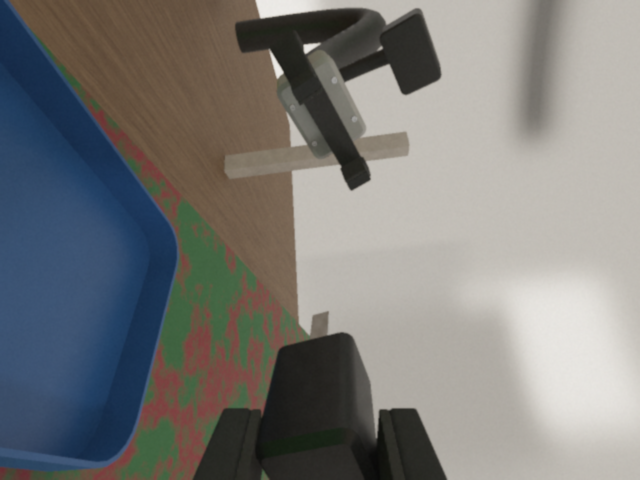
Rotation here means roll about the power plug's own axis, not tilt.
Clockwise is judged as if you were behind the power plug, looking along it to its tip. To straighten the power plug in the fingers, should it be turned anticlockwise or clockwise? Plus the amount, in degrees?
clockwise, 19°

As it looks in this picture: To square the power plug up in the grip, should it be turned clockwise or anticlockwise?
clockwise

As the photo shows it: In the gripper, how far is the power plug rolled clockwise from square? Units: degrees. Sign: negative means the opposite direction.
-19

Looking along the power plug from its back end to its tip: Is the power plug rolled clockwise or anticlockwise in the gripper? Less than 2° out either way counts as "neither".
anticlockwise
